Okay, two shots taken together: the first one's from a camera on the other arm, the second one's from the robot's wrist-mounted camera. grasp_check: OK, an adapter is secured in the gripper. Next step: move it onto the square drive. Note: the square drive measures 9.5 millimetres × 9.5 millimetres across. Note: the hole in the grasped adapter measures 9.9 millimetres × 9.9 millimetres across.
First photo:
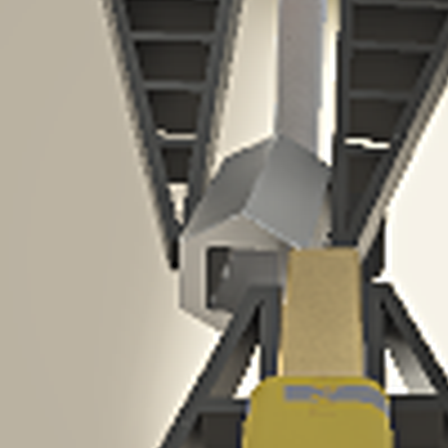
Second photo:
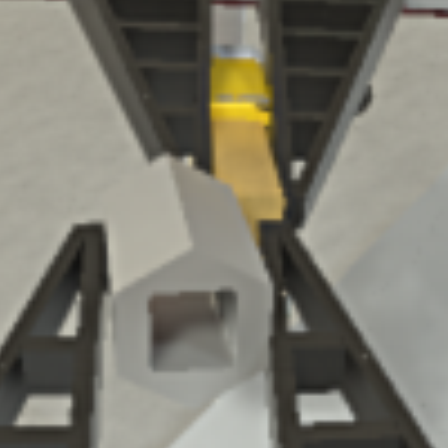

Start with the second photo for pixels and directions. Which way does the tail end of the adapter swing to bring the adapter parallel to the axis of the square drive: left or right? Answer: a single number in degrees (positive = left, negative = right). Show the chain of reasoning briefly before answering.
Leading end at x=167, y=222
30 mm back along its center line: x=190, y=317
If it were straight, that would be at x=166, y=319
The difference has a component of 24.1 px right
At about 8.73 px/mm, that's 24.1 / 8.73 = 2.8 mm
Its tail end leans asin(2.8 / 30) = 5° that way, so its leading end points left
Answer: +5

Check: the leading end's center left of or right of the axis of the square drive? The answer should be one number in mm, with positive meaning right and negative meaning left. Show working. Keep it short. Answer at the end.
Leading end at x=167, y=222, square drive at x=248, y=226
Gap along the axis ≈ 1.0 mm
Pushed straight on, it lands at x=167, y=220
Its miss has a component of 79.9 px left
Scale that way ≈ 7.17 px/mm
Offset = 79.9 / 7.17 = 11.1 mm
Answer: -11.1

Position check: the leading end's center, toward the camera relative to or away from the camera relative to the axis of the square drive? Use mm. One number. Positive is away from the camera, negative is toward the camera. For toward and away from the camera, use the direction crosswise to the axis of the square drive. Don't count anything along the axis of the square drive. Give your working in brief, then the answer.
Leading end at x=167, y=222, square drive at x=248, y=226
Gap along the axis ≈ 1.0 mm
Pushed straight on, it lands at x=167, y=220
Its miss has a component of 12.0 px toward the camera
Scale that way ≈ 6.66 px/mm
Offset = 12.0 / 6.66 = 1.8 mm
Answer: -1.8
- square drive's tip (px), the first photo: x=324, y=281
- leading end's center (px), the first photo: x=241, y=281
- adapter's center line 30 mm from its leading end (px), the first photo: x=274, y=199
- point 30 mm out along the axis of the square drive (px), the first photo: x=327, y=197
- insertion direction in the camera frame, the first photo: [0.02, 0.42, -0.91]
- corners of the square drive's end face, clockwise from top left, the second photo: x=215, y=193, x=284, y=195, x=279, y=258, x=212, y=256
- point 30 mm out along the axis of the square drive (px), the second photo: x=263, y=322
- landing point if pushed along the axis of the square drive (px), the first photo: x=241, y=284
